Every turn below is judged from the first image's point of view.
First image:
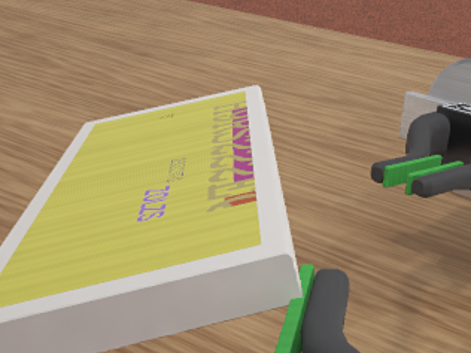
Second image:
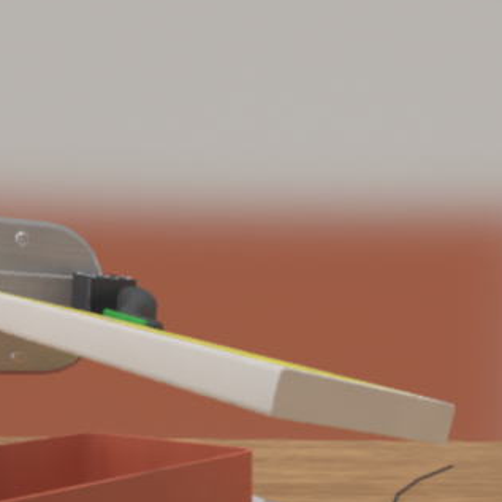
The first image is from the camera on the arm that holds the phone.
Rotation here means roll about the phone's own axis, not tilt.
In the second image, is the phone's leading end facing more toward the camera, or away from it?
Toward
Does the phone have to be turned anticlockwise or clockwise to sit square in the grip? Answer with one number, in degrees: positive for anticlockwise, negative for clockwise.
-10
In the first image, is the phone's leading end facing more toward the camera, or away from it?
Away
